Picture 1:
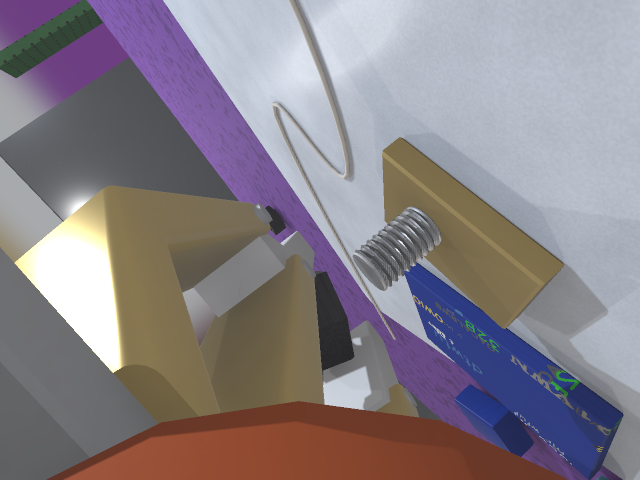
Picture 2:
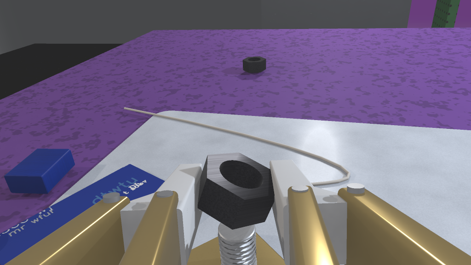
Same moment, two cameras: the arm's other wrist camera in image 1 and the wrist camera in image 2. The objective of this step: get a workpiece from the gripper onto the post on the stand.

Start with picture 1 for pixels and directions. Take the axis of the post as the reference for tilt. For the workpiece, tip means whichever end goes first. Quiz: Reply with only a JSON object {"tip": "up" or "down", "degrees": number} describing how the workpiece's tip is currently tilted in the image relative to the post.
{"tip": "down", "degrees": 20}

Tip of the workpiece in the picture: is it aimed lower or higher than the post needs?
lower

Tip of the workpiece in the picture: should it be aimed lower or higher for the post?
higher

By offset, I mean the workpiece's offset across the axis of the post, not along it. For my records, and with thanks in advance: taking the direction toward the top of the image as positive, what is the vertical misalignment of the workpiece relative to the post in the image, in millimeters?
-2.5 mm

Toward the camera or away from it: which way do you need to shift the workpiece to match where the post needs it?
Away

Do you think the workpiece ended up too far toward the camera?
Yes

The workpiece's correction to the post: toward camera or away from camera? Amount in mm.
Away from camera, 3.5 mm.
